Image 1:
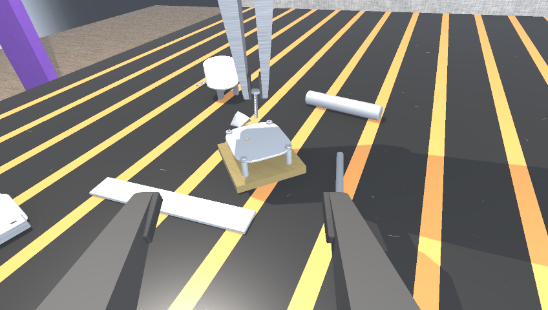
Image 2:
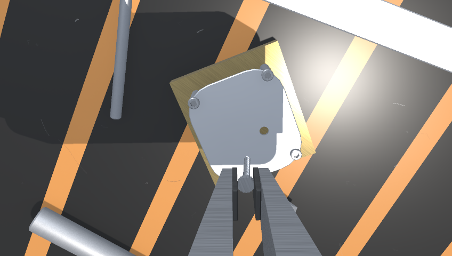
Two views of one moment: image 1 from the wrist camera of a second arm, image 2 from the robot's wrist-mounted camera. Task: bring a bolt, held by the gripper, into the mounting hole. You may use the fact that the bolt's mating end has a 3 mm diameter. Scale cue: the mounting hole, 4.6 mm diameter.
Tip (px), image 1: (256, 118)
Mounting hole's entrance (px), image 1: (246, 139)
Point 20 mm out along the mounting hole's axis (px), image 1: (244, 118)
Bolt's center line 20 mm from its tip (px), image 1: (255, 95)
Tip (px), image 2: (247, 158)
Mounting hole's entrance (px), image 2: (264, 131)
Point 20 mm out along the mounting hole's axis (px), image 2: (267, 146)
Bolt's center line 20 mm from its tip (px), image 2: (246, 179)
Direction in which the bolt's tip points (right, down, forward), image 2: [0.08, -0.36, 0.93]
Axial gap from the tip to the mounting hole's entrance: 15.6 mm
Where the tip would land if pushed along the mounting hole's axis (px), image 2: (246, 146)
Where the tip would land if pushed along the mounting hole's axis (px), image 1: (257, 133)

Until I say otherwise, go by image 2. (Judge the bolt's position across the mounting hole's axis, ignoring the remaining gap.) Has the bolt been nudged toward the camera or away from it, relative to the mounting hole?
Away from it

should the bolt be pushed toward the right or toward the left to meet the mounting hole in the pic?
toward the right

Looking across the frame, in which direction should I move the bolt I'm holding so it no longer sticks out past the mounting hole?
To the right.

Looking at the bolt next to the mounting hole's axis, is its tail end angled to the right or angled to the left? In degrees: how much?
Left, 4°

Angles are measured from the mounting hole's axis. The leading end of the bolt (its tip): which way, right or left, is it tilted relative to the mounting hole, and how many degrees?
Right, 4°
